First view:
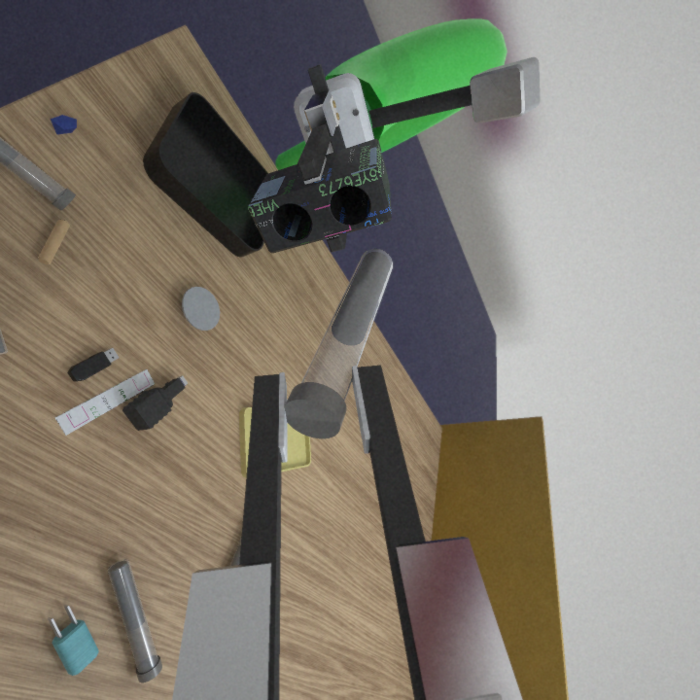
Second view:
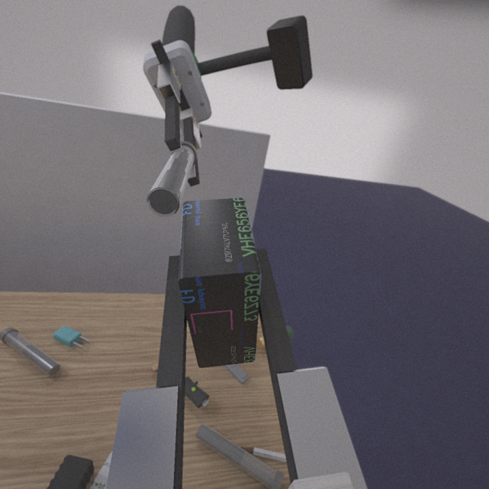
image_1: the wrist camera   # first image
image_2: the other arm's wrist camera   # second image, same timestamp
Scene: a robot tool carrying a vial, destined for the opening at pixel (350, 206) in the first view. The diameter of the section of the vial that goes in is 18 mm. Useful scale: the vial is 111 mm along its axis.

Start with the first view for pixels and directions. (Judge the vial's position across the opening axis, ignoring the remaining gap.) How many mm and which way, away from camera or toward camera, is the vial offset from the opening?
24.0 mm away from the camera.
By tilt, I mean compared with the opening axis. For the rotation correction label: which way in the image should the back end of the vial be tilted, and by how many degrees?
Right, 12°
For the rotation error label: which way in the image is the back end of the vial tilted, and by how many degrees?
Left, 12°
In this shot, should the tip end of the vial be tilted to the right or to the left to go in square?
It should be tilted to the left.
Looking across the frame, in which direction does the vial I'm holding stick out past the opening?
To the right.
